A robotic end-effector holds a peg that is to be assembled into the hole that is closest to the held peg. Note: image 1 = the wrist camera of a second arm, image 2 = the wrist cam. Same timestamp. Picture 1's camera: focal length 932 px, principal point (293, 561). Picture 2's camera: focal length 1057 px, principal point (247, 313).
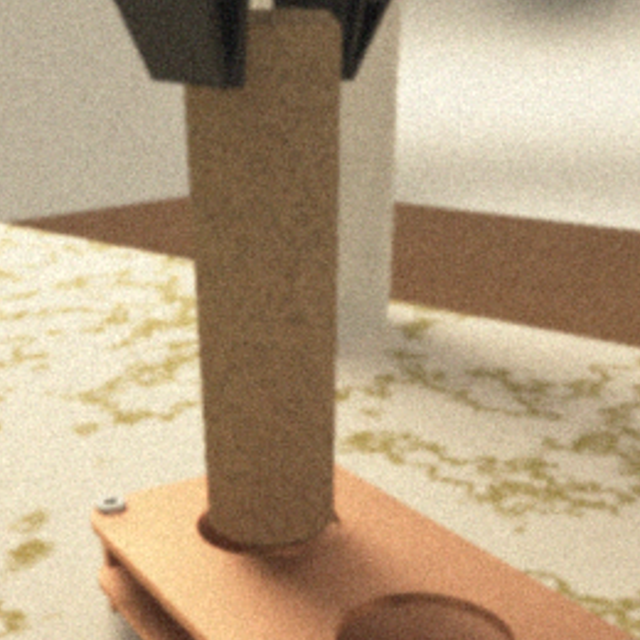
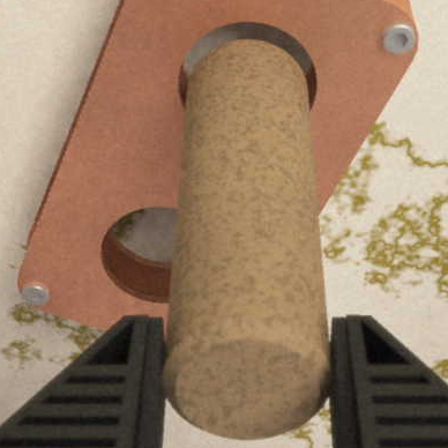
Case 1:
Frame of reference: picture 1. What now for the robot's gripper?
It's lined up and straight, so push it straight in.
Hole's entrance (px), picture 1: (268, 522)
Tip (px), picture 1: (271, 523)
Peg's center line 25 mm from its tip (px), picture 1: (268, 404)
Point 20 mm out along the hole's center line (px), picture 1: (266, 429)
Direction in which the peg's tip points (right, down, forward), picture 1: [0.01, 0.87, 0.48]
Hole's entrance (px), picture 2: (247, 86)
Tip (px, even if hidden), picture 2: (247, 90)
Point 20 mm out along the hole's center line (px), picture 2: (247, 137)
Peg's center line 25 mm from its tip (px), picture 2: (247, 155)
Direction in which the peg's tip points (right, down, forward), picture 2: [0.00, -0.66, 0.75]
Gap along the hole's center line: 0.2 mm
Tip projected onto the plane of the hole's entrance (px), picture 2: (247, 89)
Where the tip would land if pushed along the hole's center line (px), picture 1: (271, 523)
